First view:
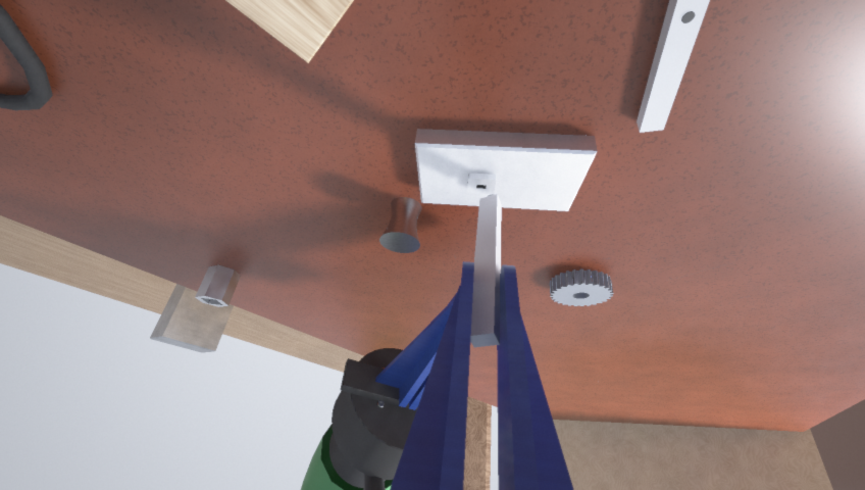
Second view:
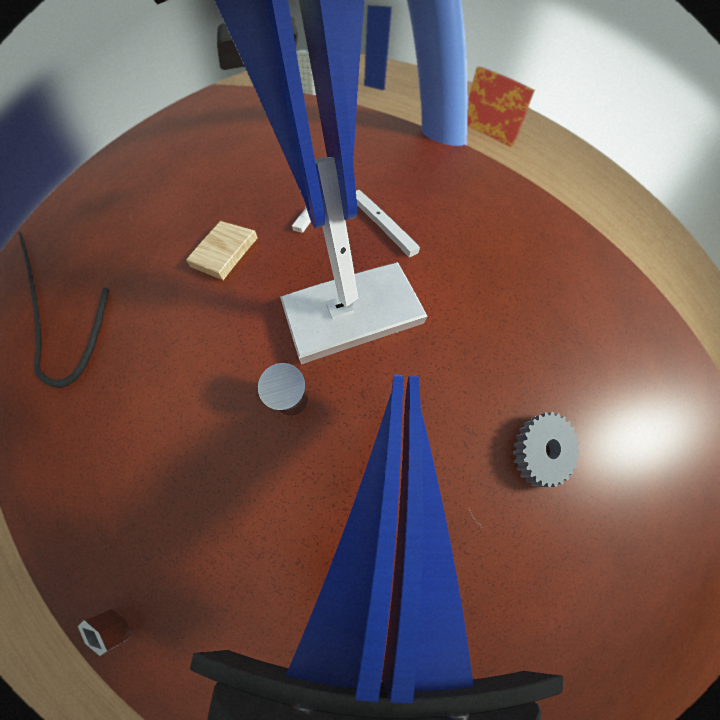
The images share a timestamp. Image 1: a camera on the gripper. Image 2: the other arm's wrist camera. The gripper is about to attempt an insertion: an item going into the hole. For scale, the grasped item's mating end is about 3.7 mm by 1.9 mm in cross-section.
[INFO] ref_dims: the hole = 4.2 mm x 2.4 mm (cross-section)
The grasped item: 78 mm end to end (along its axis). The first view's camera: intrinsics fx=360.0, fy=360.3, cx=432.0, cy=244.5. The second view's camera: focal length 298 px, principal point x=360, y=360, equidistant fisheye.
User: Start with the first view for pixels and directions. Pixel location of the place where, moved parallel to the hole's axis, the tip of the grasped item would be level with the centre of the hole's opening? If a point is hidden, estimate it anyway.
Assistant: x=490, y=192

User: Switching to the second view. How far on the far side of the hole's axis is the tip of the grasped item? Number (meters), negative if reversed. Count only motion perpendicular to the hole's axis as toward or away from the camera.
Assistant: -0.002

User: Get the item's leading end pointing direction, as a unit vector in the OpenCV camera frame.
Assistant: [0.12, 0.60, 0.79]

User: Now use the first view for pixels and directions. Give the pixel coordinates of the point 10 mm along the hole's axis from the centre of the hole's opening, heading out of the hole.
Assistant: x=480, y=204

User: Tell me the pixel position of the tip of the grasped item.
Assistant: x=490, y=195

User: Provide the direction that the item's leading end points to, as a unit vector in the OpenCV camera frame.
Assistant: [0.15, -0.65, 0.74]

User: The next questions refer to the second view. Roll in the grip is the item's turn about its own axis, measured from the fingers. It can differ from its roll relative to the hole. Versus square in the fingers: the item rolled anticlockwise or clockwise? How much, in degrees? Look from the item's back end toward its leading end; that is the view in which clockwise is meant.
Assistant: Unclear from this view: probably between 18° anticlockwise and 58° anticlockwise. I'd look again from closer, or from another side.

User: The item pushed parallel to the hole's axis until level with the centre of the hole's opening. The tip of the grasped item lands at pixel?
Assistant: x=350, y=308

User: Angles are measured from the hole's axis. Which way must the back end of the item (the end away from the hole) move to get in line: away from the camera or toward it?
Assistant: Toward it

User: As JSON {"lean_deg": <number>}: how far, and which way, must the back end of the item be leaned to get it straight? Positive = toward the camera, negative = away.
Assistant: {"lean_deg": 17}

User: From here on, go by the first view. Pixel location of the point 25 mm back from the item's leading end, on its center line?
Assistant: x=489, y=229

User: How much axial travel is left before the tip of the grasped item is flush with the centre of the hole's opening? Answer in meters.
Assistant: 0.002 m

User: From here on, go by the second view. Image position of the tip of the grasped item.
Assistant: x=350, y=306

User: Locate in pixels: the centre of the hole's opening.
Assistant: x=339, y=305

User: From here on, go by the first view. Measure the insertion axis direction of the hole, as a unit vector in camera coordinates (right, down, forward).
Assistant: [0.10, -0.86, 0.50]

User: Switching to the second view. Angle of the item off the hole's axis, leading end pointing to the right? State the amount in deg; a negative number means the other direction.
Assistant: 8

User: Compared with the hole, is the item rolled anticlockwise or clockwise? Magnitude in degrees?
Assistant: Can't tell exactly from this view: somewhere between 2° anticlockwise and 42° anticlockwise. A closer look or another angle would help.

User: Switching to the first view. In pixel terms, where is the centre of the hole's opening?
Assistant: x=481, y=186

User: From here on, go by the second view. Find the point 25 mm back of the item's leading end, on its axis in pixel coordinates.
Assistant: x=342, y=268
